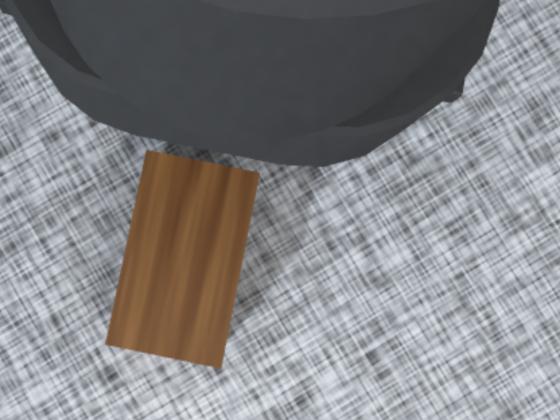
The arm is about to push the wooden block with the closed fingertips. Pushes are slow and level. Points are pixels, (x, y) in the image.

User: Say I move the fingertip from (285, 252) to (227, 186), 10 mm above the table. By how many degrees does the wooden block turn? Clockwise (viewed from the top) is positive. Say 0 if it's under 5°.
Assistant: -31
